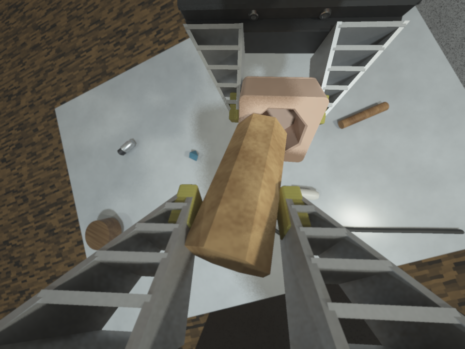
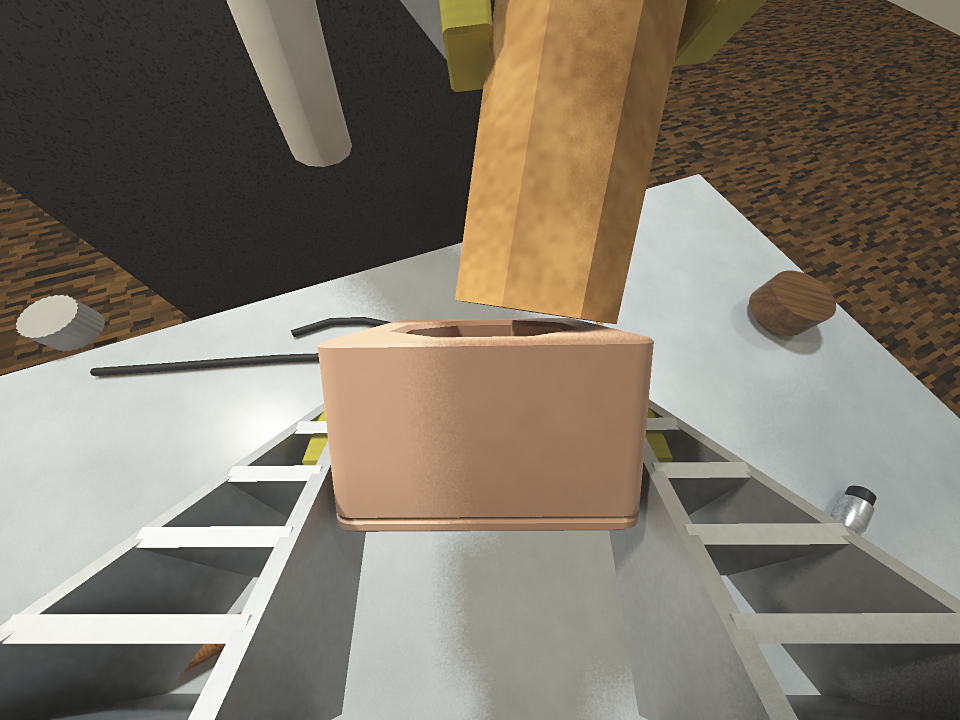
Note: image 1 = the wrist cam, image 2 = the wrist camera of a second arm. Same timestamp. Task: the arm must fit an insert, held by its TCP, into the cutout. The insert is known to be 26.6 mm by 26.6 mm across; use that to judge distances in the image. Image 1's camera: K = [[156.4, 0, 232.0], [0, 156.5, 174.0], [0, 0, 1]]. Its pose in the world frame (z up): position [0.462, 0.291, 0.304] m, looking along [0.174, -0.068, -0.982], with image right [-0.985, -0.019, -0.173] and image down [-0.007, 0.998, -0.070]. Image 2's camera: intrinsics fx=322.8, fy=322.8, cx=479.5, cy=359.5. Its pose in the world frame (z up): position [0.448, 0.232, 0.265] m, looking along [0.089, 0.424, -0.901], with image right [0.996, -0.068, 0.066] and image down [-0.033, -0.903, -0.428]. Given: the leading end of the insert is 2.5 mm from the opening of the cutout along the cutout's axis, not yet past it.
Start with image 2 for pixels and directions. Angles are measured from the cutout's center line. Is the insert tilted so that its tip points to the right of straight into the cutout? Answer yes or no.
no
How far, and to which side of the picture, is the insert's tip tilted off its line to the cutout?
9° to the left
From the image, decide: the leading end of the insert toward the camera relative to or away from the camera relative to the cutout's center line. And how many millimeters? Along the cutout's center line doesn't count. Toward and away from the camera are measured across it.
0.9 mm away
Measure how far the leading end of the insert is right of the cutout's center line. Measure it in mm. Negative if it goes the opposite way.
8.6
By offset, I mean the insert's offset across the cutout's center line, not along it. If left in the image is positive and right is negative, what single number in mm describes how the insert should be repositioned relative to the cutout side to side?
+8.6 mm
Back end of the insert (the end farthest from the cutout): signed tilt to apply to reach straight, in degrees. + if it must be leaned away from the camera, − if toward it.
-2°
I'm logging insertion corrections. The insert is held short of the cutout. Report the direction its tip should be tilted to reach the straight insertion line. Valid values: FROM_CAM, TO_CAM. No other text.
FROM_CAM
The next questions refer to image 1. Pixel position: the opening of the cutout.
(275, 134)
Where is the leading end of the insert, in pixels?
(260, 136)
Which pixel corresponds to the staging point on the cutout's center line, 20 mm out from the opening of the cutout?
(277, 159)
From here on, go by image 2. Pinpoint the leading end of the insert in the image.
(531, 311)
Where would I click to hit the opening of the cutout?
(484, 326)
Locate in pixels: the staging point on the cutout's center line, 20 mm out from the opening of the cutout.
(482, 208)
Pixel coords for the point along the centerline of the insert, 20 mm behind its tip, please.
(552, 194)
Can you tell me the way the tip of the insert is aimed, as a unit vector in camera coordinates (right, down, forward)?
[-0.15, 0.98, 0.16]
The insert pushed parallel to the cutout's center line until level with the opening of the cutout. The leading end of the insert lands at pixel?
(531, 325)
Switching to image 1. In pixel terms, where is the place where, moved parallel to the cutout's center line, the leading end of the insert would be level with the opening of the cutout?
(260, 134)
